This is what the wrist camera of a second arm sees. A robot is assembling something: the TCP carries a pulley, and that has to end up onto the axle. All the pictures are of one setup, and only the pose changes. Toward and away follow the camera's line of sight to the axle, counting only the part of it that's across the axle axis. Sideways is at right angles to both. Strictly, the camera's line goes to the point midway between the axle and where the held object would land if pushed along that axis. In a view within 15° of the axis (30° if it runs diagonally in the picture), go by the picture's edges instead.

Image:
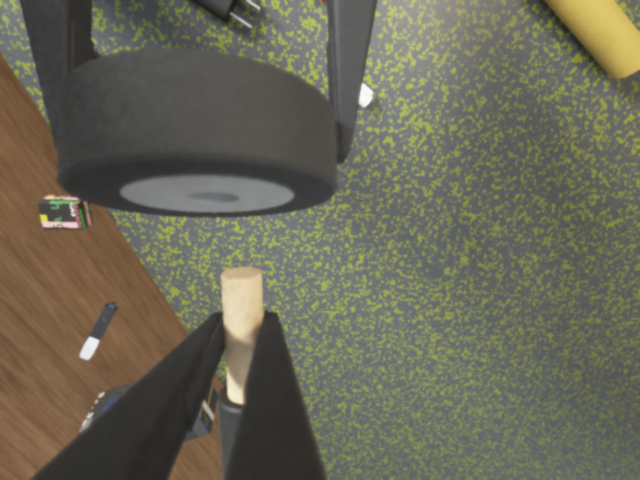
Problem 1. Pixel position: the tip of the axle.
[241, 272]

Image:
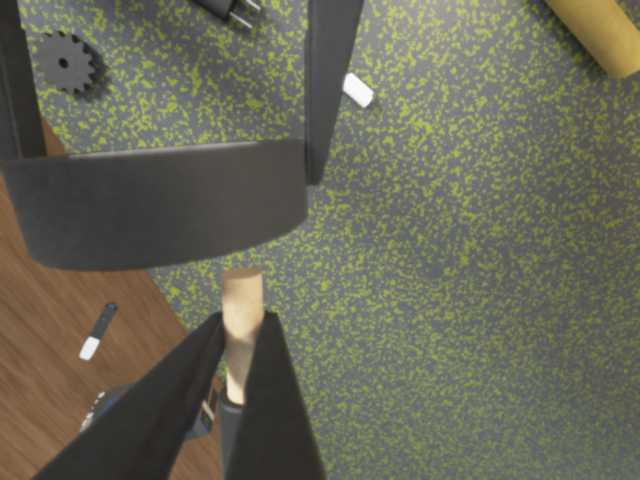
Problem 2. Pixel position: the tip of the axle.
[241, 272]

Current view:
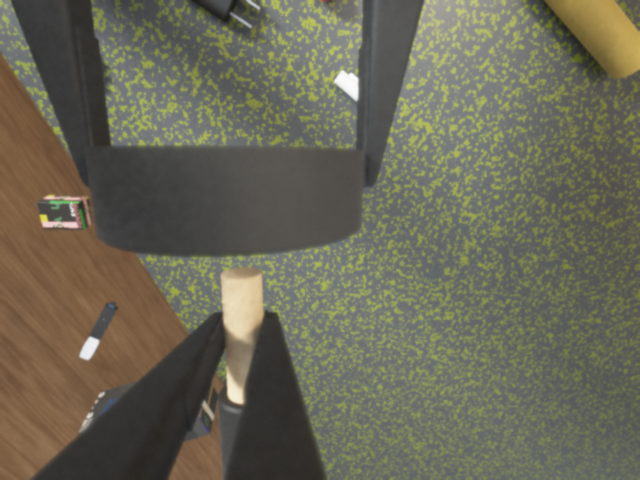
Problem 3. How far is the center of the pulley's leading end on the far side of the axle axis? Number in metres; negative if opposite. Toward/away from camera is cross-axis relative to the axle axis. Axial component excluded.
0.000
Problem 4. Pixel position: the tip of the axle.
[241, 272]

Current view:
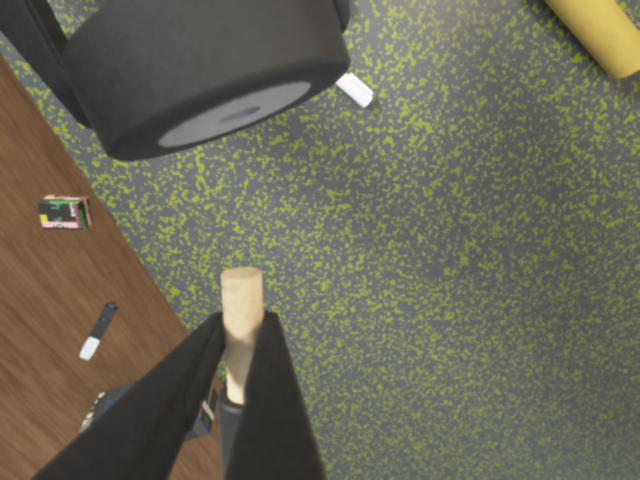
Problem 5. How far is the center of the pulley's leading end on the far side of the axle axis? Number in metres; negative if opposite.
0.004
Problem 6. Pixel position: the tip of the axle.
[241, 272]

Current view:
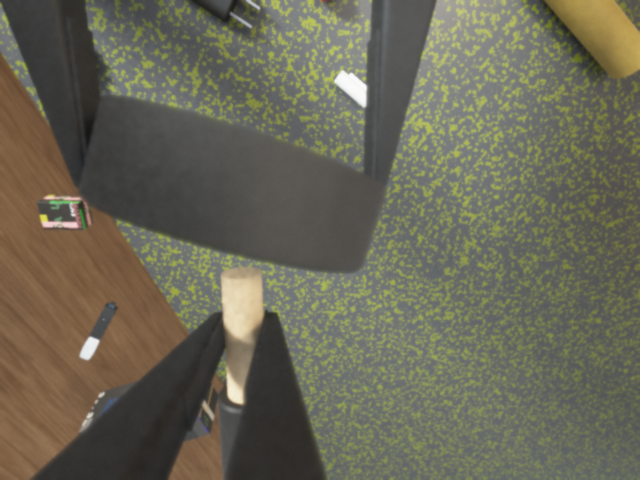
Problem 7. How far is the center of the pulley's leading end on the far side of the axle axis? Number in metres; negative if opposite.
-0.006
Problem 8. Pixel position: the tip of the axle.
[241, 272]

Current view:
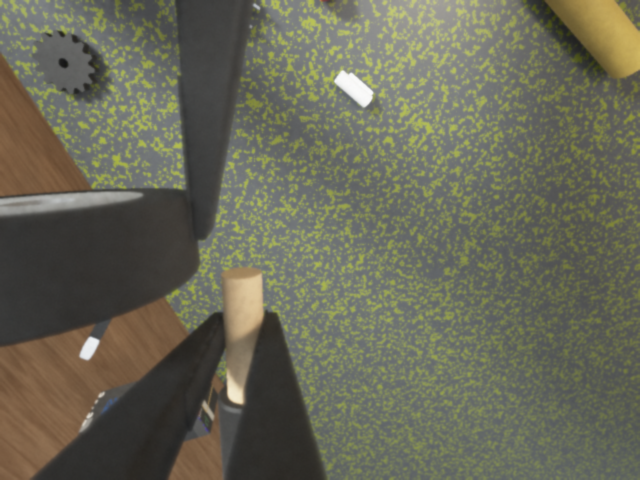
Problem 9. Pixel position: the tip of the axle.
[241, 272]

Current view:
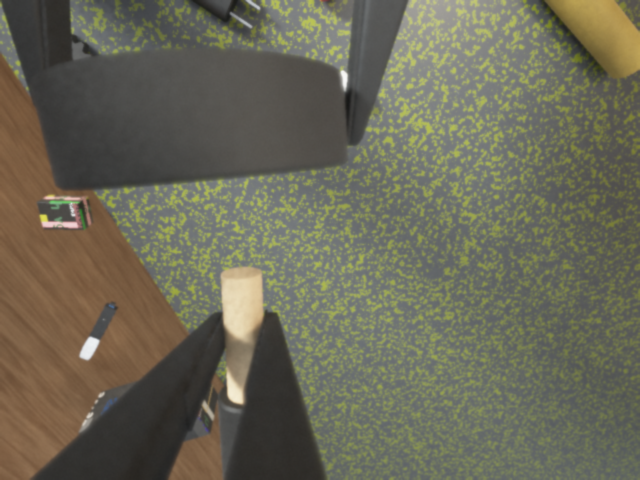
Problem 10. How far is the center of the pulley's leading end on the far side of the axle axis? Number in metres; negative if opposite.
-0.002
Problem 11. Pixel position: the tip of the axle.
[241, 272]

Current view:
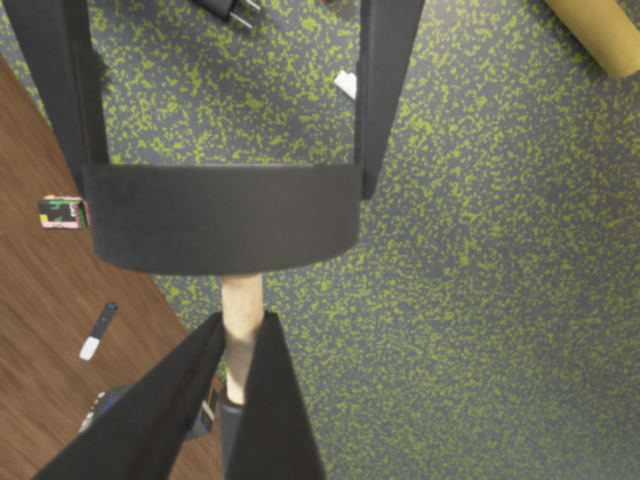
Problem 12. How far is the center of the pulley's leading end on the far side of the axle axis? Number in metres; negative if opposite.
0.000
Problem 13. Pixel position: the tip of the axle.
[241, 272]
